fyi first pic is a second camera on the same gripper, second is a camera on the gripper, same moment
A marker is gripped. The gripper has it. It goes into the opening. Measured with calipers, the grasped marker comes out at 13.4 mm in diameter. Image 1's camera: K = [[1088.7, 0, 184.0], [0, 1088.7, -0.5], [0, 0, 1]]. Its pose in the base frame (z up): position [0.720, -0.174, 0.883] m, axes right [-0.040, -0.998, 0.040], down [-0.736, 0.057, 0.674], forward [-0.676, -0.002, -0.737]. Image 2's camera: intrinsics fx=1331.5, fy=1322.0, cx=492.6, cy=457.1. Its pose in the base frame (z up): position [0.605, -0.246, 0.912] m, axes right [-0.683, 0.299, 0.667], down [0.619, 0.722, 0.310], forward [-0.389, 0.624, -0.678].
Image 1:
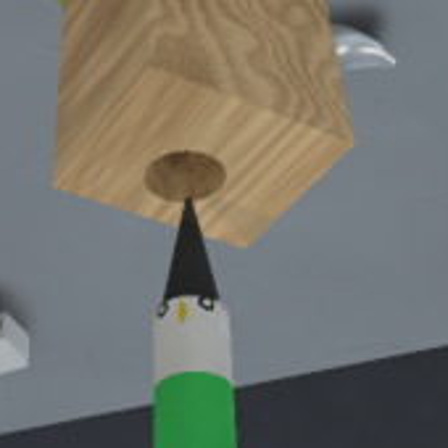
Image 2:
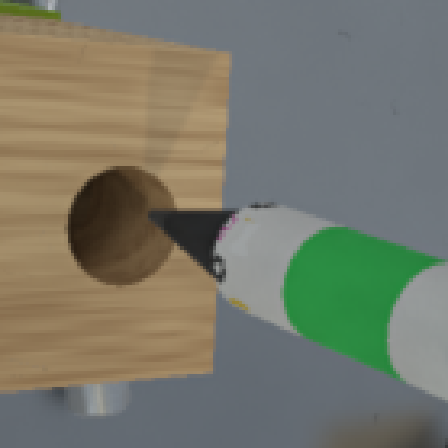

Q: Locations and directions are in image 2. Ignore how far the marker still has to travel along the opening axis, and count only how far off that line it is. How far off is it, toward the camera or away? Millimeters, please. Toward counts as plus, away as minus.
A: -1.6 mm
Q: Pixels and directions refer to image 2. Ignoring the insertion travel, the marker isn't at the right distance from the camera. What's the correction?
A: Bring it closer to the camera.
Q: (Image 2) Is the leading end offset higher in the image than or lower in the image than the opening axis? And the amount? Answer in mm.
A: Higher, 2.8 mm
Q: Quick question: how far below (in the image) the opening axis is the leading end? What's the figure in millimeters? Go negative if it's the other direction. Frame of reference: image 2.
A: -2.8
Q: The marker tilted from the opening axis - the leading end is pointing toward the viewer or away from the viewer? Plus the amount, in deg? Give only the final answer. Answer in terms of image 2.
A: Toward, 1 deg
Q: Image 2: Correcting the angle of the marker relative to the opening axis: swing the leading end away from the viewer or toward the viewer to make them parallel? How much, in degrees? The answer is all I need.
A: Away, 1 deg
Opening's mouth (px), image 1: [185, 177]
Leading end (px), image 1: [188, 199]
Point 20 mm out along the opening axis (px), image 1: [189, 264]
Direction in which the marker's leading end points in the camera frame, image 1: [-0.02, -0.68, 0.73]
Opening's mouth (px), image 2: [124, 226]
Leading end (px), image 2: [152, 215]
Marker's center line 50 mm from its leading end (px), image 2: [390, 307]
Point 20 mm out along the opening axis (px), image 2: [202, 257]
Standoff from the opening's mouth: 2.9 mm
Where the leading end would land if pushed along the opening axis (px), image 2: [141, 211]
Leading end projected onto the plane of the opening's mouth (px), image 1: [187, 187]
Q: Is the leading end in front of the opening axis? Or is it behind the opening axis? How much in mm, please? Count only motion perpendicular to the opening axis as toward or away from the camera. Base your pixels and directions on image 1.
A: Behind, 3.2 mm
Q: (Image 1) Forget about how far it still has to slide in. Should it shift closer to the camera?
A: Yes
